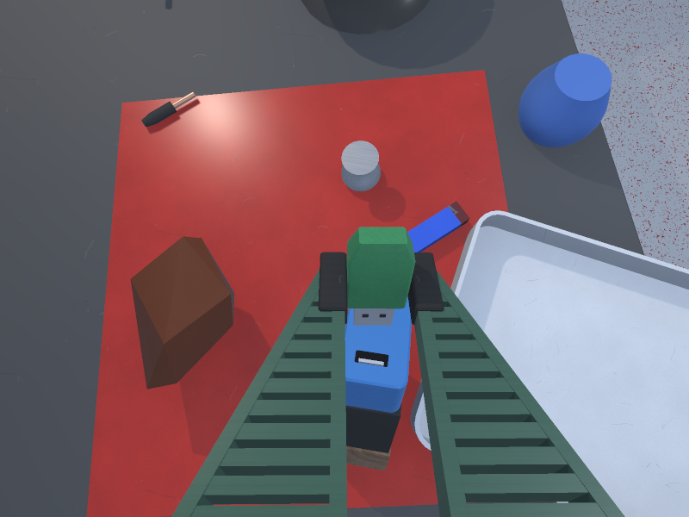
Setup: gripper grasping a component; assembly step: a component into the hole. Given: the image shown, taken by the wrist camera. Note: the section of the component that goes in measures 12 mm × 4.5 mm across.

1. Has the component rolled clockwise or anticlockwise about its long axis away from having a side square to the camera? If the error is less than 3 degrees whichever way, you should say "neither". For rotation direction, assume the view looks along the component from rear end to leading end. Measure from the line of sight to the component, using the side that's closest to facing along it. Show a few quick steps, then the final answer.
Across its leading end, its midline runs from [353, 319] to [391, 319]
Square to the camera, that would run from [353, 317] to [391, 322]
So it's rolled about 9° anticlockwise
=> Anticlockwise

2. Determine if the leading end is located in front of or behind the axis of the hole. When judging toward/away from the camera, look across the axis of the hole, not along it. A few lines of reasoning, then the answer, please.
Leading end at [372, 319], hole at [371, 358]
Gap along the axis ≈ 31.8 mm
Pushed straight in, it lands at [366, 365]
Its miss has a component of 7.5 px toward the viewer
Scale that way ≈ 2.42 px/mm
Offset = 7.5 / 2.42 = 3.1 mm
=> In front

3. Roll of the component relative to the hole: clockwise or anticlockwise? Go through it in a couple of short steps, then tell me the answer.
Across its leading end, its midline runs from [353, 319] to [391, 319]
Matched to the hole, that would run from [353, 316] to [391, 322]
So it's rolled about 10° anticlockwise
=> Anticlockwise

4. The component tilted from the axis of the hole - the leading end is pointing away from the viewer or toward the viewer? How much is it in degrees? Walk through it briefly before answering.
If it were straight, the component would be seen about 33° from end-on
It's seen about 33° from end-on
Its rear end leans 33 - 33 = 0°
=> 0 degrees

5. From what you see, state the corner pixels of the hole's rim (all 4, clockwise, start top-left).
[356, 349], [388, 354], [387, 367], [354, 362]

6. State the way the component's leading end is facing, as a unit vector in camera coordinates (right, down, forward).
[-0.02, 0.65, 0.76]

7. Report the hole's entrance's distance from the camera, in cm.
16.0 cm

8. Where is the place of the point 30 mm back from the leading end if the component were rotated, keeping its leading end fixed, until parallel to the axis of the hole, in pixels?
[380, 257]

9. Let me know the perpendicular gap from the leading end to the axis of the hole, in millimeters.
3.5 mm
